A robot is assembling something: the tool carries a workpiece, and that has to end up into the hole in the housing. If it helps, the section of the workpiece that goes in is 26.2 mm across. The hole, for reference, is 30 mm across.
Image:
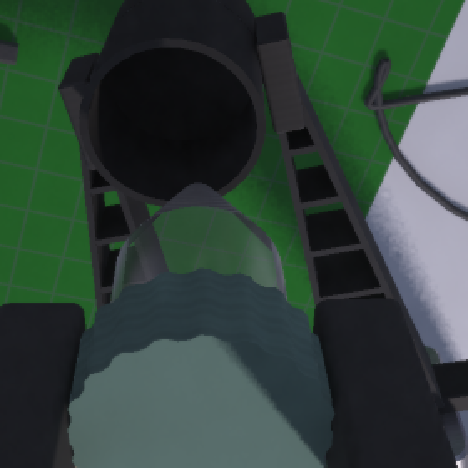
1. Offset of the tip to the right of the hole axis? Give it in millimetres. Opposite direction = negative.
+6.1
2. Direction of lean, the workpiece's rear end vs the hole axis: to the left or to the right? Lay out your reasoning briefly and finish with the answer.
Tip at x=198, y=198
50 mm back along its center line: x=200, y=404
If it were straight, that would be at x=180, y=404
The difference has a component of 19.6 px to the right
At about 7.88 px/mm, that's 19.6 / 7.88 = 2.5 mm
Its rear end leans asin(2.5 / 50) = 3° that way, so its tip points to the left
=> Right
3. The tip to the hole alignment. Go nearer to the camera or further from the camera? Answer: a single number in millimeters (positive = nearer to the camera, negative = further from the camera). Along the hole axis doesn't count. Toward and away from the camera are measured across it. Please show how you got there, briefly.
Tip at x=198, y=198, hole at x=172, y=128
Gap along the axis ≈ 2.8 mm
Pushed straight in, it lands at x=198, y=190
Its miss has a component of 58.2 px further from the camera
Scale that way ≈ 4.84 px/mm
Offset = 58.2 / 4.84 = 12.0 mm
=> +12.0
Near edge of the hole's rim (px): x=180, y=48
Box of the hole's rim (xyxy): [87, 47, 256, 200]
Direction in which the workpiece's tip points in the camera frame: [-0.01, -0.53, 0.85]
